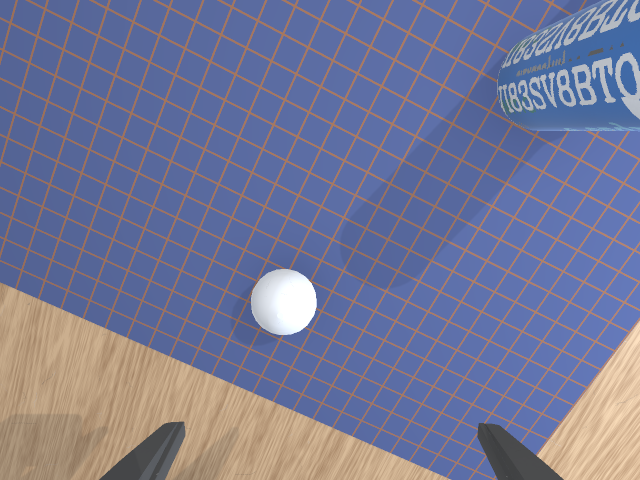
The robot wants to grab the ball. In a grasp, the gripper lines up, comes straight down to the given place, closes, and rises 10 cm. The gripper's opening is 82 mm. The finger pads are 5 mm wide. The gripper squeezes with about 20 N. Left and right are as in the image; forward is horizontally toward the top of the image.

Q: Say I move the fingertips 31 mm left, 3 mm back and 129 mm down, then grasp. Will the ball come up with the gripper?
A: No.

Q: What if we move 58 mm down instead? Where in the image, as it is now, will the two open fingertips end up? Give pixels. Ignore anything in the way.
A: (231, 332) and (429, 332)

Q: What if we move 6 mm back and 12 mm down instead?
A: (199, 419) and (462, 420)

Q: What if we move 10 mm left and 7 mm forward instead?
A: (149, 407) and (444, 408)

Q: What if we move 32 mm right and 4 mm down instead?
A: (299, 419) and (585, 421)

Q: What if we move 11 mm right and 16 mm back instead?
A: (228, 475) and (511, 477)
